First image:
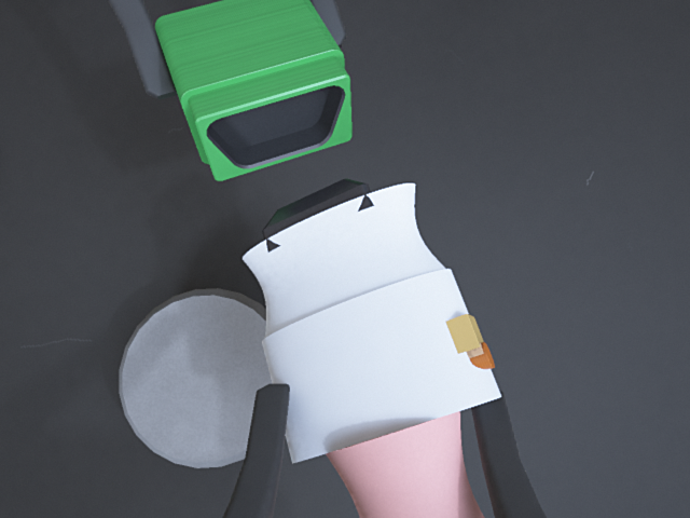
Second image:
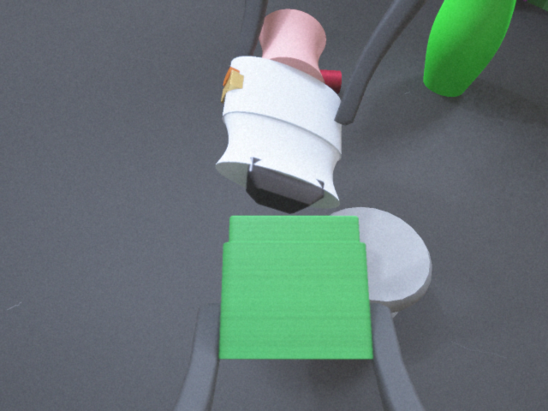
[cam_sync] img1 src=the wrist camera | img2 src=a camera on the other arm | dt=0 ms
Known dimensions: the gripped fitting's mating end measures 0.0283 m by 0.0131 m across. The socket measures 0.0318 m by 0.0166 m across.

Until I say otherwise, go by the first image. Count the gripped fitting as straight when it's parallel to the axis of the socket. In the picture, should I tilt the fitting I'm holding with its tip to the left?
Yes
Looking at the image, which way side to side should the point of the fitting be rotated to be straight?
Left
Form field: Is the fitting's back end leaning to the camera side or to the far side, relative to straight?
The back end leans 14.6° to the far side.
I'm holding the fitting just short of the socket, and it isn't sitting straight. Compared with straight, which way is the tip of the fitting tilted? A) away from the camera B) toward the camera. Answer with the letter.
B
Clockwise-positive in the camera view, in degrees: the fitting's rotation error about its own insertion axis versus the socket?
-24.9°
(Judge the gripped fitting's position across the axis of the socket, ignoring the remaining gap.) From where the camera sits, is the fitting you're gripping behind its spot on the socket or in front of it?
Behind
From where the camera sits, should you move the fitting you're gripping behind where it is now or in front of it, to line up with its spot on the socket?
In front
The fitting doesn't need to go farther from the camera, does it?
No, it doesn't.
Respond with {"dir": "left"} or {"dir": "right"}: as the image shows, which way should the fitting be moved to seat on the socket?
{"dir": "left"}
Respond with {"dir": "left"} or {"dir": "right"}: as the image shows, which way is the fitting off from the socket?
{"dir": "right"}
